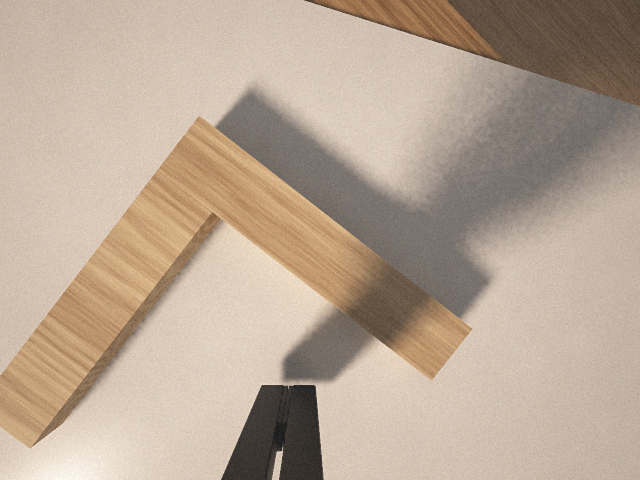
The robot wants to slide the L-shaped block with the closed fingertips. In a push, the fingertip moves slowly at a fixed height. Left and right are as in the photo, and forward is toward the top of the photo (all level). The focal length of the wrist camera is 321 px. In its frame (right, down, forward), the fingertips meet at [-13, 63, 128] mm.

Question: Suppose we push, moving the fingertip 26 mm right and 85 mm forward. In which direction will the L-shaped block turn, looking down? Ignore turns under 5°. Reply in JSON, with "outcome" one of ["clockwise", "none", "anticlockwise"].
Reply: {"outcome": "anticlockwise"}
